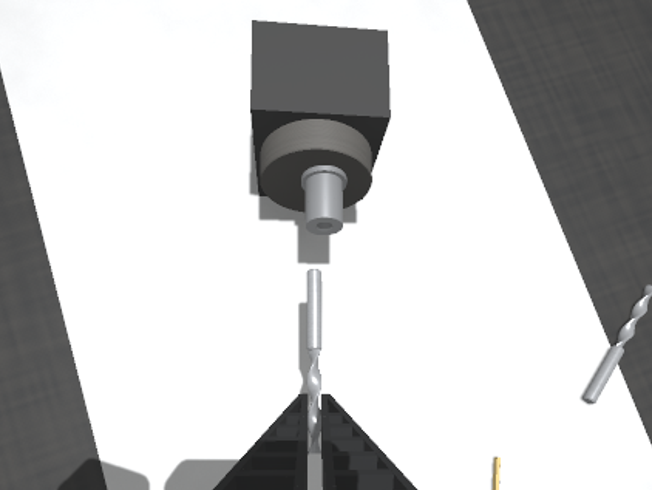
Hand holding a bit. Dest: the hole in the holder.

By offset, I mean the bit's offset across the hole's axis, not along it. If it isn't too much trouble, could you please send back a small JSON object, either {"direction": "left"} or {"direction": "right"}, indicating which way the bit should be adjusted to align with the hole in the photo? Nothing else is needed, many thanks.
{"direction": "right"}

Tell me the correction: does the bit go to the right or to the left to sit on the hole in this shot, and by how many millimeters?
To the right, 5 millimeters

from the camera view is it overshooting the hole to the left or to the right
to the left
